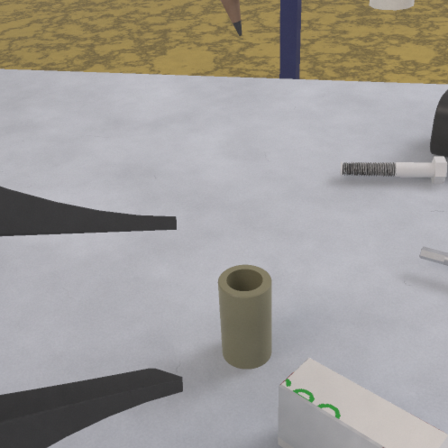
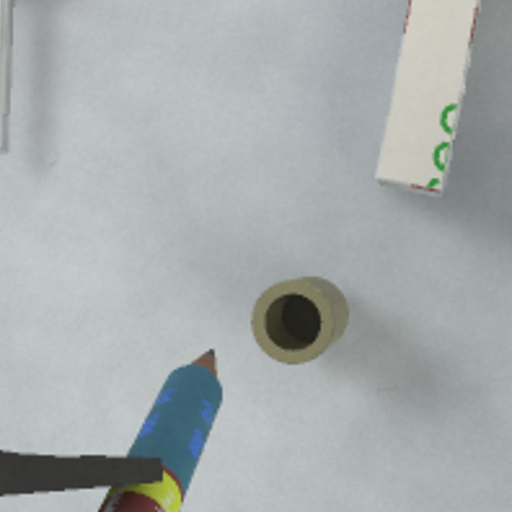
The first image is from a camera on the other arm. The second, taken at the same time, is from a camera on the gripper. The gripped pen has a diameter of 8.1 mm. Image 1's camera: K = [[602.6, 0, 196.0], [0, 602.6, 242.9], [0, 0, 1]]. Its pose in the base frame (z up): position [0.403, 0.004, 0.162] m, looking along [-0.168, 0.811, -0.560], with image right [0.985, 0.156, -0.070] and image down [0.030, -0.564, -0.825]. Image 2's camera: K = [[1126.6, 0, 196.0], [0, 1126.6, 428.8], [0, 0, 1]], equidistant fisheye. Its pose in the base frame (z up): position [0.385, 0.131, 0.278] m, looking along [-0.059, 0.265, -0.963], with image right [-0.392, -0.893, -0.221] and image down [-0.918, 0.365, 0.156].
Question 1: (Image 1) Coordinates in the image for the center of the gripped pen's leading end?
(240, 35)
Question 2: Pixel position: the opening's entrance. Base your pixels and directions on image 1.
(244, 279)
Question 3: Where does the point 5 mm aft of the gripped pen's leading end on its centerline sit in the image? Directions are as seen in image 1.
(235, 16)
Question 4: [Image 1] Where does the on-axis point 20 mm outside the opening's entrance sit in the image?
(243, 231)
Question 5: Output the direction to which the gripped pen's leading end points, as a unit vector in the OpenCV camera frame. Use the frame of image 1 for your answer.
[0.32, 0.85, 0.43]
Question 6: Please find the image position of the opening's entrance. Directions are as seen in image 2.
(292, 322)
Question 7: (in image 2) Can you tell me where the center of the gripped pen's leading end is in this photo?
(211, 351)
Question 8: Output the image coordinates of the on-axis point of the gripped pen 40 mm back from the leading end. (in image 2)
(154, 478)
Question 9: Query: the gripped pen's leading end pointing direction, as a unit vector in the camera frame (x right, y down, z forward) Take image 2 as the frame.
[0.18, -0.43, 0.89]
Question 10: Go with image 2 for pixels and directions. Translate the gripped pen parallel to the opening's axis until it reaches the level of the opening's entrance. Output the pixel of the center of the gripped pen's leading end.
(290, 317)
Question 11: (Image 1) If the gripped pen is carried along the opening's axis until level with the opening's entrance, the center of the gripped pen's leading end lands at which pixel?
(247, 279)
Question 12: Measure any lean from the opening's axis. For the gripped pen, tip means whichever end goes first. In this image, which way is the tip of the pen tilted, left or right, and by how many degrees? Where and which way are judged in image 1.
Right, 15 degrees
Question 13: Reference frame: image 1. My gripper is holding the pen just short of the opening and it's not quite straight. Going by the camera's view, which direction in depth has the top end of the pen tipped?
Away from the camera
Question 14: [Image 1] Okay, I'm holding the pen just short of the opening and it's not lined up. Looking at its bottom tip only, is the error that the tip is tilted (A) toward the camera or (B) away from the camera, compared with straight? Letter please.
A
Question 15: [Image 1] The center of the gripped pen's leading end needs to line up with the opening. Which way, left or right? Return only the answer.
Left
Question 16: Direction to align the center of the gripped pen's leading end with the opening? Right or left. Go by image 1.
Left
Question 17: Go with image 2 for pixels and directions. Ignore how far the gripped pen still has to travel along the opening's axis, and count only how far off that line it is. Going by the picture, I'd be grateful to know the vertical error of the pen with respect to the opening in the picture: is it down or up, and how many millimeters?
Up, 1.0 mm
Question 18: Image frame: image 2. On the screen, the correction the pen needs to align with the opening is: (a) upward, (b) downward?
(b) downward
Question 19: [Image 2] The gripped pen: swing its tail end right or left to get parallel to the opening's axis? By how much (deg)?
Left, 2°
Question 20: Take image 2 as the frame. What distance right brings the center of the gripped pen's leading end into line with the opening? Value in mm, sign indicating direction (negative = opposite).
0.5
